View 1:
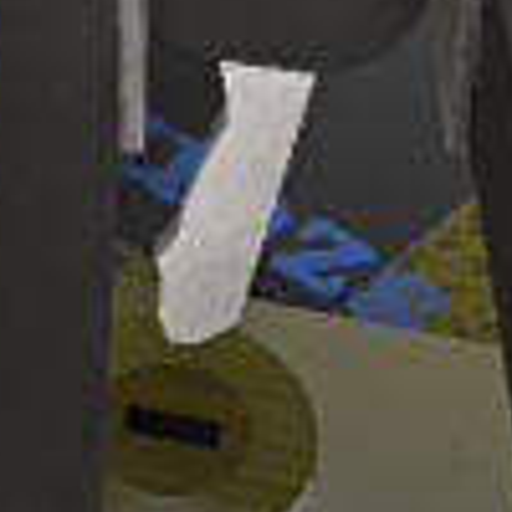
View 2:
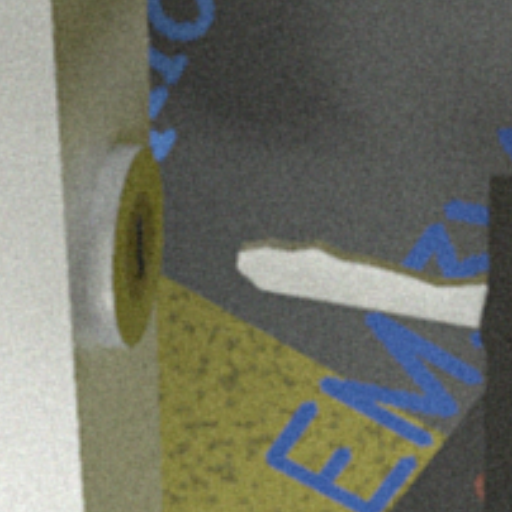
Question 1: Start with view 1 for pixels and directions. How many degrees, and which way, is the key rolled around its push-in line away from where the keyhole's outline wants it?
10° counterclockwise.
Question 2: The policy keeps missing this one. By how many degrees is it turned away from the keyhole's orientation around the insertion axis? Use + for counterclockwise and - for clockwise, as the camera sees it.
10°
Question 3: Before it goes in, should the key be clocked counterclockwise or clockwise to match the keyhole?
clockwise
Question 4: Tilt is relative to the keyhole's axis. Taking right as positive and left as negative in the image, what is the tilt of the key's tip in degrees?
-6°
